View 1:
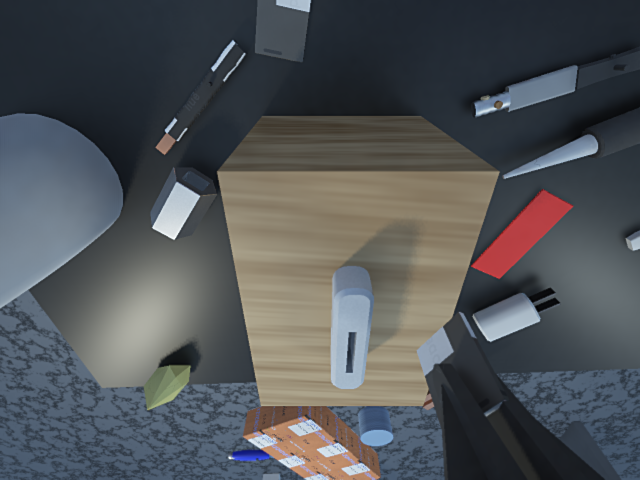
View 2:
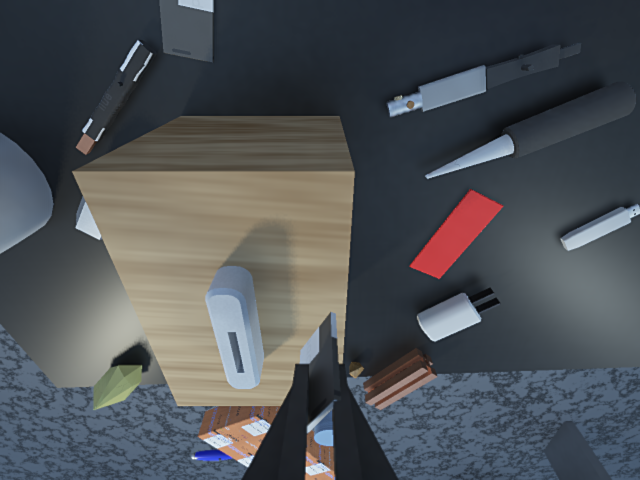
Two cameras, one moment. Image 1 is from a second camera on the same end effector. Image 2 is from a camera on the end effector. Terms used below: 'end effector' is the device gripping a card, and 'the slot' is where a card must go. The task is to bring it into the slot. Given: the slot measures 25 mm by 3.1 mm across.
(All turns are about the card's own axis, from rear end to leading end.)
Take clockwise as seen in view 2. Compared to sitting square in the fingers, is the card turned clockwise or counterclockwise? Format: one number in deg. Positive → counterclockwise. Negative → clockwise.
-28.3
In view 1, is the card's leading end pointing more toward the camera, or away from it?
Away
